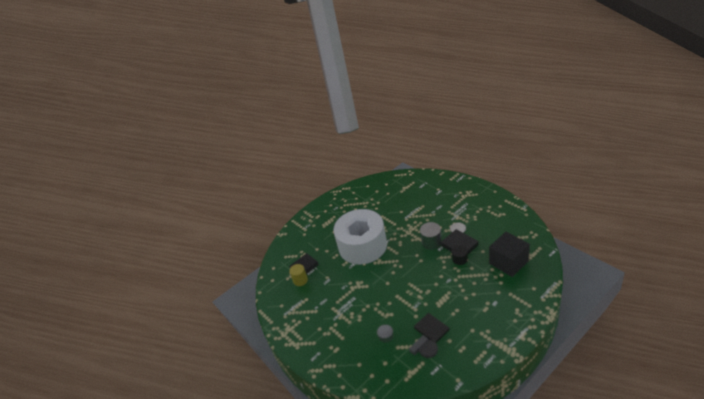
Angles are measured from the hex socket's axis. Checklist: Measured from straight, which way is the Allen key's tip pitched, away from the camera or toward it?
The tip is pitched 22° toward the camera.
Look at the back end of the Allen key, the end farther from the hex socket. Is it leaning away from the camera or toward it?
Away
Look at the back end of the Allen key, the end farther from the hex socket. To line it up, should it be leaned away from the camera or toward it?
Toward it
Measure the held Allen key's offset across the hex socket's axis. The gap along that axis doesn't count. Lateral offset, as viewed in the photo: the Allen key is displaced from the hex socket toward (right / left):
Right
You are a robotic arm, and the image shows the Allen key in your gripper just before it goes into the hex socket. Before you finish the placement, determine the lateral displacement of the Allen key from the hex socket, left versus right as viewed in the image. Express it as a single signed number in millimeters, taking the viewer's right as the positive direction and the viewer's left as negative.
+3.7 mm
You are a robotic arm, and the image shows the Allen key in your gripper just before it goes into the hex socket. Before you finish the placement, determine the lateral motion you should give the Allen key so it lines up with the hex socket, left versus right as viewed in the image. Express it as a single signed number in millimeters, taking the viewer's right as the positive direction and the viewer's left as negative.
-3.7 mm
